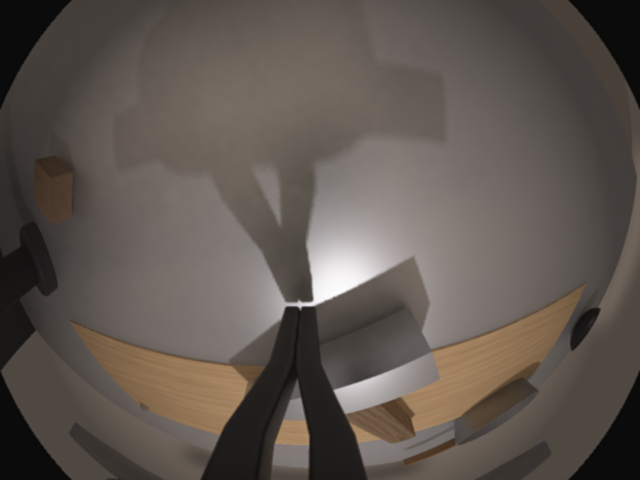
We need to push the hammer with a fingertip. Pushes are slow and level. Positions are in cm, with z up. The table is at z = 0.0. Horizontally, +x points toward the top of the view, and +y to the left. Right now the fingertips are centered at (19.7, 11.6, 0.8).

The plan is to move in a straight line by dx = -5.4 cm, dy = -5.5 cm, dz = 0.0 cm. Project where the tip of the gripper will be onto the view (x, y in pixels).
(394, 374)

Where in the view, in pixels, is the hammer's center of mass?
(344, 383)

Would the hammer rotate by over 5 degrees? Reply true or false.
true

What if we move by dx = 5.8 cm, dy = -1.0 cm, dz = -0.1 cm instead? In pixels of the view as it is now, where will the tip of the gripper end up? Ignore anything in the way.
(324, 183)
